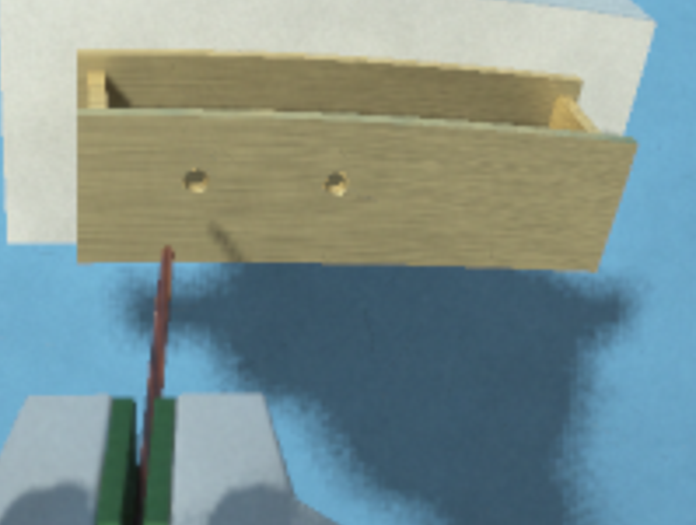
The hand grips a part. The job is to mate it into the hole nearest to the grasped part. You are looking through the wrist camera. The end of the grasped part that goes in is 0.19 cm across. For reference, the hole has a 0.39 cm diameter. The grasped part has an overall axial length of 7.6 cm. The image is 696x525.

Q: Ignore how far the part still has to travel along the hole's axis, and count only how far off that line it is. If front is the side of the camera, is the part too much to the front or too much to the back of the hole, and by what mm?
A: Too much to the front, 5.0 mm.
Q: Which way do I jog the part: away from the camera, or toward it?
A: away
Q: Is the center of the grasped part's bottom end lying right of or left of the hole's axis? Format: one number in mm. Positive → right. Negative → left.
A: -5.7
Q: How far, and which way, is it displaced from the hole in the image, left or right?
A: 5.7 mm left
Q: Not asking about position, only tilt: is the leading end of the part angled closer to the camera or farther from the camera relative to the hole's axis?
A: Farther
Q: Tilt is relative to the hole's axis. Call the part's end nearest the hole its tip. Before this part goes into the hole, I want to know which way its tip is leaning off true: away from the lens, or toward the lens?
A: Away from the lens
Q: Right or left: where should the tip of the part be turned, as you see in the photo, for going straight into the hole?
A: left
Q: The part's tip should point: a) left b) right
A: a
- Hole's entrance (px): (196, 181)
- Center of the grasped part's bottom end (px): (168, 245)
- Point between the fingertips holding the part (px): (148, 456)
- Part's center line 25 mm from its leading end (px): (160, 330)
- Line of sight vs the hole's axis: 29.9°
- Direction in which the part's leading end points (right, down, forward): [0.00, -0.61, 0.80]
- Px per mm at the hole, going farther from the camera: 5.2
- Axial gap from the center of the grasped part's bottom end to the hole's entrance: 25.5 mm
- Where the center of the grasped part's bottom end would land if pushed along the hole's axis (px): (157, 160)
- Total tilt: 10.5°
